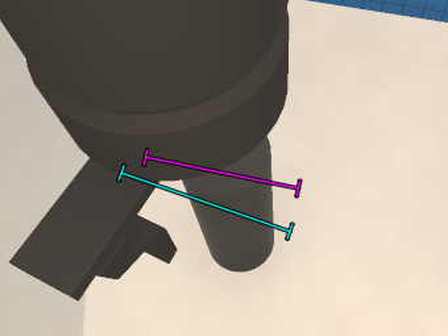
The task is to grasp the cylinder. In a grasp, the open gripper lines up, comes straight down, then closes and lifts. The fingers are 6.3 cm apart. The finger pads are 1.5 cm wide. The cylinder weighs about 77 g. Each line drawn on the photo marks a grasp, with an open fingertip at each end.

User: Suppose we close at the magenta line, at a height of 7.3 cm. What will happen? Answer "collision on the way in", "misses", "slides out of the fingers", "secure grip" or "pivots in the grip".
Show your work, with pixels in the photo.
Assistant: Open fingertips: [145, 157] and [298, 188]
Way in: clear.
The fingers overlap it by 1.6 cm from their tips.
Width at the pads: 3.5 cm
Once gripped, the pads press on it head-on.
Weight: about 77 g
Center of mass: [233, 204], 0.1 cm horizontally from the middle of where it's gripped
The pads can hold that.
Answer: secure grip
